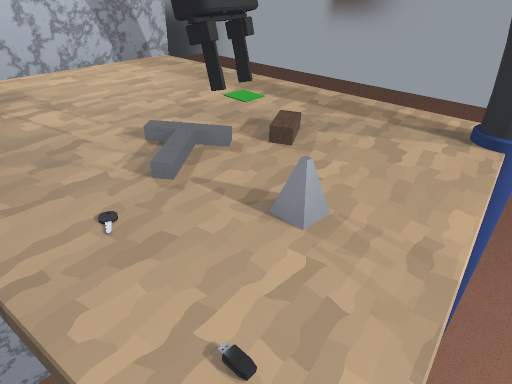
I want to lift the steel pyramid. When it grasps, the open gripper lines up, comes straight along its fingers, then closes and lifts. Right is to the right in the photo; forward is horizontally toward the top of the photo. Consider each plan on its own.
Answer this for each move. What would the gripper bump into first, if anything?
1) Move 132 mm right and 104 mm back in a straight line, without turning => Nothing
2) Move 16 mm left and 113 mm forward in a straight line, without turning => Nothing
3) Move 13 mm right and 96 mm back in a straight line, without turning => Nothing
